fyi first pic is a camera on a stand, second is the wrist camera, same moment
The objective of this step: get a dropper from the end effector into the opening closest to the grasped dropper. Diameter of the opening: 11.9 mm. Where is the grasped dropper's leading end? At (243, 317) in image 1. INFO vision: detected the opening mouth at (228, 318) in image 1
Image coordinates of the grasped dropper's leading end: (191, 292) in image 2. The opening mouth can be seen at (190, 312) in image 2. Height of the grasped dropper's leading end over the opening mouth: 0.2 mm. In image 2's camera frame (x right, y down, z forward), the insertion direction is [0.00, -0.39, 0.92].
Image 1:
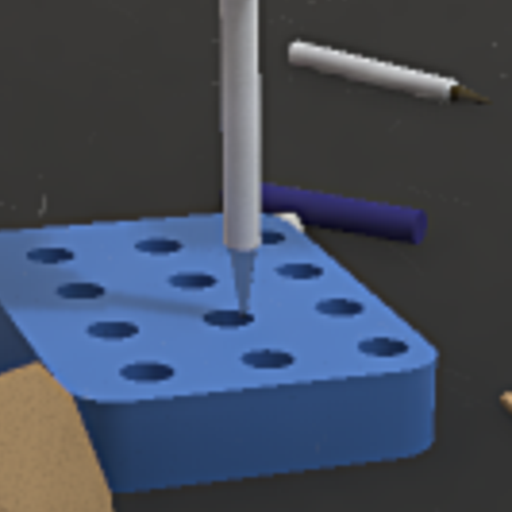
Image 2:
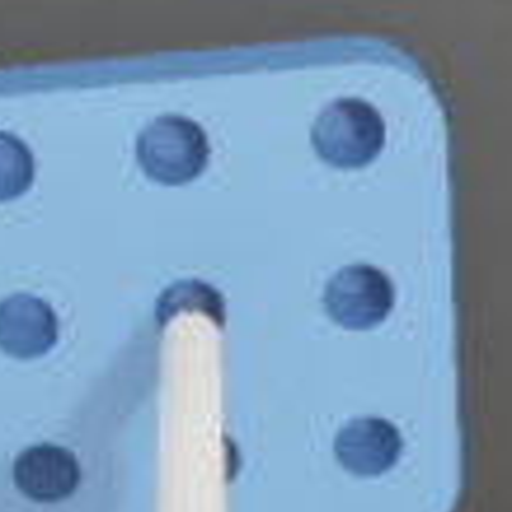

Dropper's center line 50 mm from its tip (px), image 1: (240, 107)
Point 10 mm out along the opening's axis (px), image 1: (229, 277)
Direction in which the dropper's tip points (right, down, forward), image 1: [-0.02, 0.95, 0.32]
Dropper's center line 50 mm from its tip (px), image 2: (190, 438)
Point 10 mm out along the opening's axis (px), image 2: (189, 335)
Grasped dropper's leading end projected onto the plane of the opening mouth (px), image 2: (191, 291)
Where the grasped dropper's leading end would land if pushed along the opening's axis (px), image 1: (243, 317)
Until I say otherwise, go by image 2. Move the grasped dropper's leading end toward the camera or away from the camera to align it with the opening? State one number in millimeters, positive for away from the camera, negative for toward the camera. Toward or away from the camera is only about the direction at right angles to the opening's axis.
3.6
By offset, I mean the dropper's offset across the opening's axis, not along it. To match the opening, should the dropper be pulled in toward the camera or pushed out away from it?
Pushed out
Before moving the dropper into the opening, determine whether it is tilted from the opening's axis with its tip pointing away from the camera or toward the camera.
Toward
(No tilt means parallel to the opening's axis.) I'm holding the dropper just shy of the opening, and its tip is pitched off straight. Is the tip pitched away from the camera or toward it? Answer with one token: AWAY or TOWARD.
TOWARD
